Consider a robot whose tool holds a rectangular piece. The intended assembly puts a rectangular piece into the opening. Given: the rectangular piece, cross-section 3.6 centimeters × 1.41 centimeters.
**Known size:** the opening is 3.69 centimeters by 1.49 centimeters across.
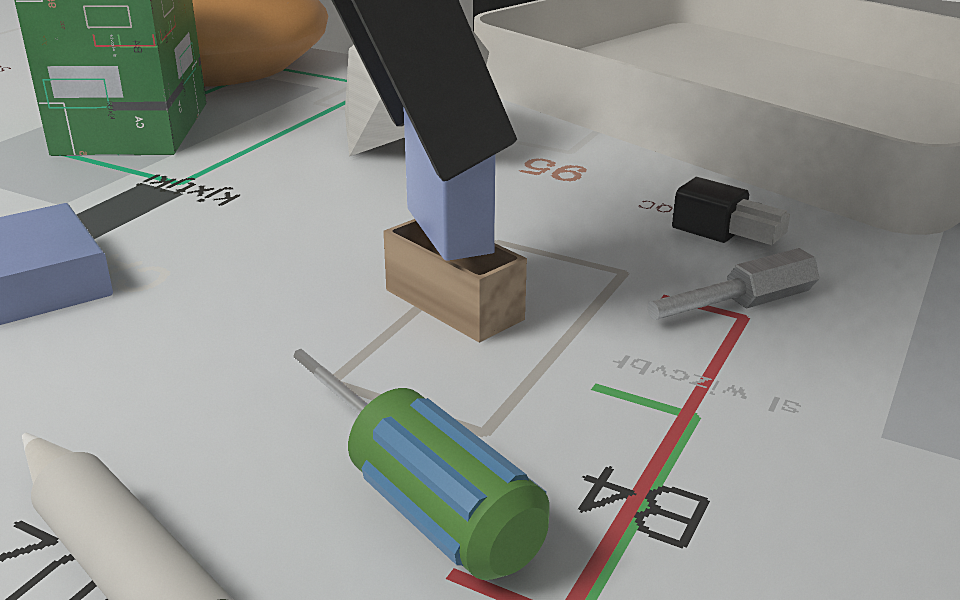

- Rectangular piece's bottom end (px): [449, 228]
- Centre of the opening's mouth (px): [453, 244]
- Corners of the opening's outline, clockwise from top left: [390, 230], [429, 215], [519, 258], [479, 276]
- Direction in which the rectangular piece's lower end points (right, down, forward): [0.00, 0.87, 0.50]
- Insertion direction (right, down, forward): [0.00, 0.87, 0.50]
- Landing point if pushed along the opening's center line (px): [449, 239]
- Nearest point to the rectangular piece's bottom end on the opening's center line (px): [453, 233]
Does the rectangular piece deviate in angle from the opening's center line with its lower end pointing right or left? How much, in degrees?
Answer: Right, 0.1°
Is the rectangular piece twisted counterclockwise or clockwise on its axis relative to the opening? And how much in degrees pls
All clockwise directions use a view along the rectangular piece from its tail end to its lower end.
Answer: Clockwise, 23.7°
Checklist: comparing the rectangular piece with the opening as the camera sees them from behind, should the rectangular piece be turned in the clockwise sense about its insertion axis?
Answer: No
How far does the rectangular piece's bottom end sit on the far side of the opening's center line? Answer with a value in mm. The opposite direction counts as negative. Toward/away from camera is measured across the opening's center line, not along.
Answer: 2.8
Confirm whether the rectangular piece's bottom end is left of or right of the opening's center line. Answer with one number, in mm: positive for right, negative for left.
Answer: -1.1
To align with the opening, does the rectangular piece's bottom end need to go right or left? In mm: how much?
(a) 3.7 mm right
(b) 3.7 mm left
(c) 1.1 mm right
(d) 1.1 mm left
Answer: c
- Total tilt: 0.1°
